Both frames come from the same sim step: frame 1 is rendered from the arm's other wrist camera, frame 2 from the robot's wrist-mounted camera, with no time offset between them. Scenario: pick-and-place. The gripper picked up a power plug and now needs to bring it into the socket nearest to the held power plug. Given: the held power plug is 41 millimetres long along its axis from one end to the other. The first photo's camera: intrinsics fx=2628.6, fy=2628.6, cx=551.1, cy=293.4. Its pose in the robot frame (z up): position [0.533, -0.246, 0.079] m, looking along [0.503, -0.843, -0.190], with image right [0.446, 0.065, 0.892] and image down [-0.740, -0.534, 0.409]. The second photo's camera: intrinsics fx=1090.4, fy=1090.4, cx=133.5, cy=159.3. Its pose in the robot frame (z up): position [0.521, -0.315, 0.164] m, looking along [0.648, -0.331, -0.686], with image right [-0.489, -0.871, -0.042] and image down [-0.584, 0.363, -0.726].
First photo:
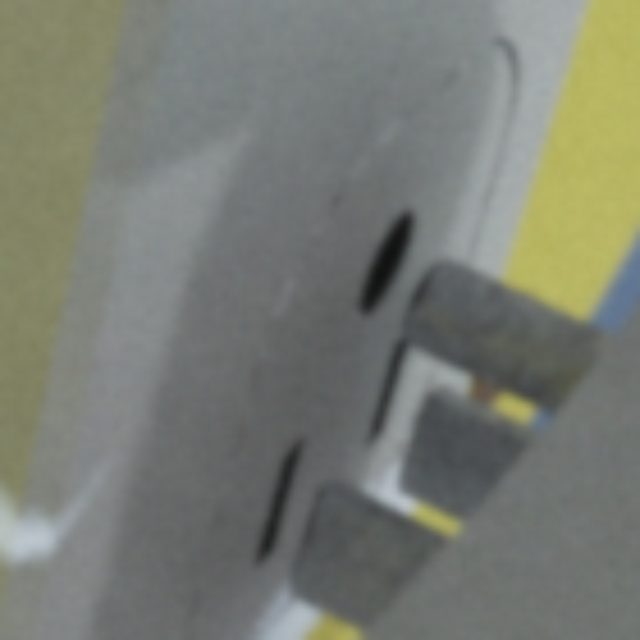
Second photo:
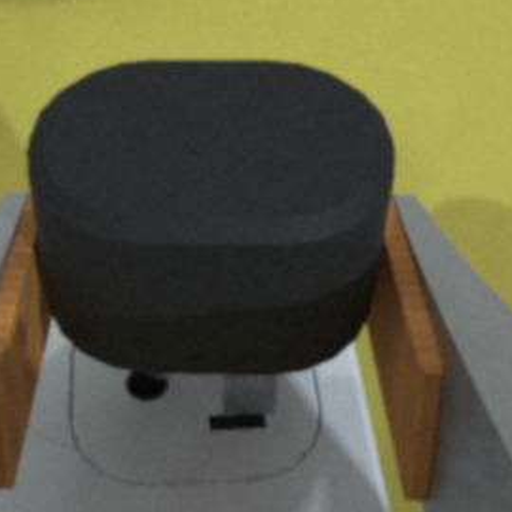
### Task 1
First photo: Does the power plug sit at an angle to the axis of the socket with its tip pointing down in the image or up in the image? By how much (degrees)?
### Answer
up, 0.6°

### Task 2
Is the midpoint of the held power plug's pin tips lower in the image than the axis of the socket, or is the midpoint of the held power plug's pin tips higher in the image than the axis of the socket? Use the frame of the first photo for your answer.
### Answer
lower

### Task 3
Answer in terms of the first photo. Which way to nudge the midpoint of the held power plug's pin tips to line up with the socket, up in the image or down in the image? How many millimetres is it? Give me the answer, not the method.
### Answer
up, 1.0 mm

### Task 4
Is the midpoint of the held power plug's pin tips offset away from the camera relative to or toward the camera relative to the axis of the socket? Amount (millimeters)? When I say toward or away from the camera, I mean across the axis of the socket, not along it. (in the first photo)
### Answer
away, 1.9 mm

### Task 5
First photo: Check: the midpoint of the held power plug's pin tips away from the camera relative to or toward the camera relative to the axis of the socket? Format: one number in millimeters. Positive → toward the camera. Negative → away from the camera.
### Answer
-1.9

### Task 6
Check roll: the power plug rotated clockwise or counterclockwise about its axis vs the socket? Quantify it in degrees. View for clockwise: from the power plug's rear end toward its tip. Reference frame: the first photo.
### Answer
clockwise, 4.7°

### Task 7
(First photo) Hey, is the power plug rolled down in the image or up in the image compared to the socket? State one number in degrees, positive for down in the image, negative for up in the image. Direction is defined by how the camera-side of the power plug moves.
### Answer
-4.7
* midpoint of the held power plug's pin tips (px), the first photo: (389, 398)
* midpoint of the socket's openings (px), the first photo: (359, 361)
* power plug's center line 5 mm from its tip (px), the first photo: (478, 441)
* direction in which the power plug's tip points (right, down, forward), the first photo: [-0.89, -0.42, 0.21]
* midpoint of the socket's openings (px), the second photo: (192, 381)
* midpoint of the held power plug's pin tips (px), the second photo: (207, 366)
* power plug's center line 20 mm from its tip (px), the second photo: (208, 265)
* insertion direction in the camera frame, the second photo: [0.04, 0.73, 0.69]
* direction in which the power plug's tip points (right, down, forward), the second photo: [0.04, 0.71, 0.70]
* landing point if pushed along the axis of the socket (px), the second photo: (207, 374)
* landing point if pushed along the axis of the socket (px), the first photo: (359, 384)

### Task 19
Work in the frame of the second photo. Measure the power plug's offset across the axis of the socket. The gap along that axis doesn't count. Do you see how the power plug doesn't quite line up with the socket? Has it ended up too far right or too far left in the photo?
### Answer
It's ended up too far right.

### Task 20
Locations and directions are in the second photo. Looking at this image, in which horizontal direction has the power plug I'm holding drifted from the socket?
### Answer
To the right.
